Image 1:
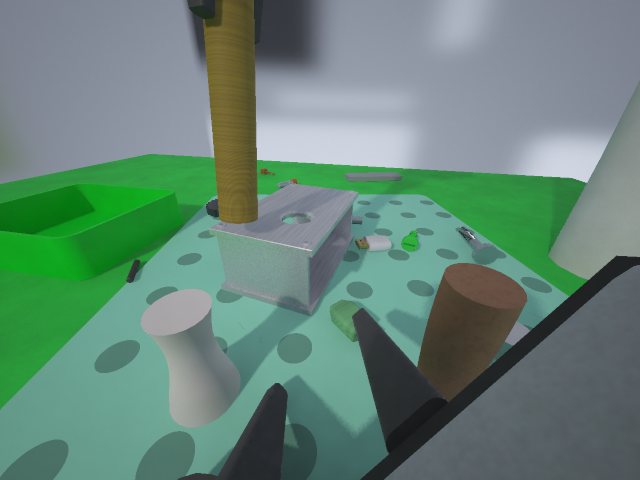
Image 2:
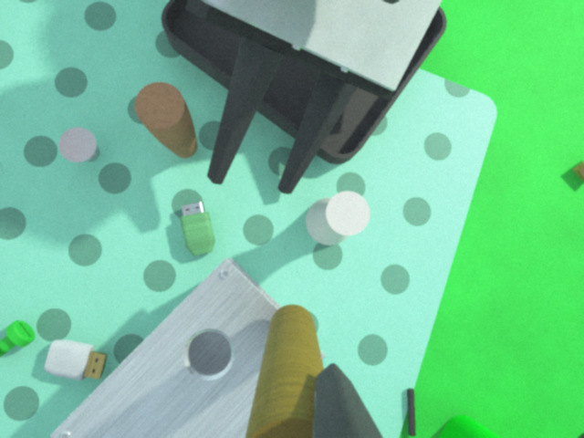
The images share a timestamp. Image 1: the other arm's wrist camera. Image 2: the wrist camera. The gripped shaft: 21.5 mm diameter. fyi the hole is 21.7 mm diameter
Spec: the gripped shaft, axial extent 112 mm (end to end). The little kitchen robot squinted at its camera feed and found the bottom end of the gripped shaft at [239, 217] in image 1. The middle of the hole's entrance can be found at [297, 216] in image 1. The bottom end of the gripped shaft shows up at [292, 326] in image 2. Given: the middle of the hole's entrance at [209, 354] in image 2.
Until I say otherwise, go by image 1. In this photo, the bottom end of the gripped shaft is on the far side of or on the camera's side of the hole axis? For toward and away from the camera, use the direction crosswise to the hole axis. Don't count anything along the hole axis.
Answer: Camera's side
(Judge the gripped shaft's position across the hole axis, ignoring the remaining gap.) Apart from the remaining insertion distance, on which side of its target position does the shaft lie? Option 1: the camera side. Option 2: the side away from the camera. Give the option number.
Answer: 1
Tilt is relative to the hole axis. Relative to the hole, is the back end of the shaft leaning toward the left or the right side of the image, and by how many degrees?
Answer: Toward the right side, 5 degrees
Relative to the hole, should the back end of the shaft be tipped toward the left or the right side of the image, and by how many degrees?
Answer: Toward the left side, 5 degrees
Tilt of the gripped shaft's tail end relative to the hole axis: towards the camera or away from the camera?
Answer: Away
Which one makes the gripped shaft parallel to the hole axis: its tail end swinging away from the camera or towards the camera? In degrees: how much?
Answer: Towards, 6°
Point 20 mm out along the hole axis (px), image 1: [296, 189]
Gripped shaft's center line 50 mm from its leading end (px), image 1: [234, 123]
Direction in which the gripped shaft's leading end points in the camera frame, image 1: [-0.08, 0.93, 0.37]
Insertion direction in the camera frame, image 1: [-0.02, 0.88, 0.48]
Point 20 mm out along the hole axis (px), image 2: [204, 365]
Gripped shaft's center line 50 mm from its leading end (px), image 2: [292, 363]
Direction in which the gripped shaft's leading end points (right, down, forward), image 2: [0.00, 0.00, 1.00]
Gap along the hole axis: 0.0112 m
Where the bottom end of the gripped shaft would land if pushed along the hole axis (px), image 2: [290, 322]
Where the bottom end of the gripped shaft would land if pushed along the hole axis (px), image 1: [241, 234]
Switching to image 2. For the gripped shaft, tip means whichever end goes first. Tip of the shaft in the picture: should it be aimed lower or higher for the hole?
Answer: lower
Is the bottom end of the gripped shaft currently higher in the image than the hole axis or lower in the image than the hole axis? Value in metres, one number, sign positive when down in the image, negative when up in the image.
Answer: -0.0146
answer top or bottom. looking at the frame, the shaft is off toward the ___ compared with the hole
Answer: top
